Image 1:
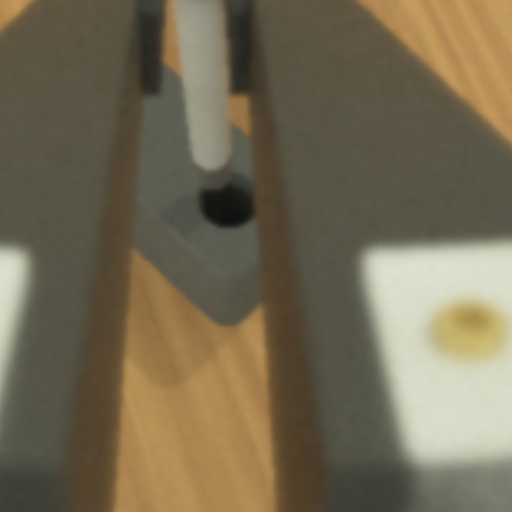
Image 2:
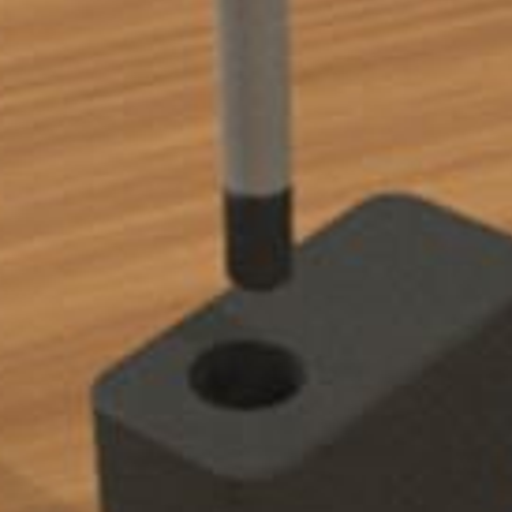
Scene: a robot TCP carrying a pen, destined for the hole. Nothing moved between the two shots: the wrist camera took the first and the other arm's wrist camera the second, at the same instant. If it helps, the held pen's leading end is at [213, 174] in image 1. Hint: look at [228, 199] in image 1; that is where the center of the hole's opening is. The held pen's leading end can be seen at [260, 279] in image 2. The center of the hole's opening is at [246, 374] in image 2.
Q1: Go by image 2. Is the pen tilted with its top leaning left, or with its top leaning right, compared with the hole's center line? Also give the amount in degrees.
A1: 0°
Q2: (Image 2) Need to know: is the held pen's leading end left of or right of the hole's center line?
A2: Right
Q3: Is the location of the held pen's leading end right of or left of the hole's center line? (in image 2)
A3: Right
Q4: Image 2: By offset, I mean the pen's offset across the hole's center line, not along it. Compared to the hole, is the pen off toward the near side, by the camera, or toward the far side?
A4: Toward the far side, 3.5 mm.
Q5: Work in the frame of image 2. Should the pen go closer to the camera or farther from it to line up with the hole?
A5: Closer
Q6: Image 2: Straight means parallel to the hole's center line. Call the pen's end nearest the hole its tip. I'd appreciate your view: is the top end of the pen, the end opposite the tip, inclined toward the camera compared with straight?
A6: No
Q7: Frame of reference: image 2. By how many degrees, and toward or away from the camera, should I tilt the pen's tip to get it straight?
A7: 3 degrees, away from the camera.
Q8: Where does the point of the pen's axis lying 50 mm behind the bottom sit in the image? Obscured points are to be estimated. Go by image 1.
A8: [204, 64]
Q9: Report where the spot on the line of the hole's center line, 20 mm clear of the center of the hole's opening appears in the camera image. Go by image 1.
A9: [231, 165]
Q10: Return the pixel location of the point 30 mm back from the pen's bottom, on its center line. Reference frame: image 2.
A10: [253, 24]
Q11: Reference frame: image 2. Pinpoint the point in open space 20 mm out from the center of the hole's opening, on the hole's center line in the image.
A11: [242, 219]
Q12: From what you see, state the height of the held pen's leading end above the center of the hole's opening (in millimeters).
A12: 10.2 mm
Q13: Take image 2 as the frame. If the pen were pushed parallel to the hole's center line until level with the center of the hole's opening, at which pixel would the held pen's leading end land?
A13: [261, 355]
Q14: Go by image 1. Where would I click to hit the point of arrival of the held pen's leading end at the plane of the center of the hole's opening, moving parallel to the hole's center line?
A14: [212, 191]
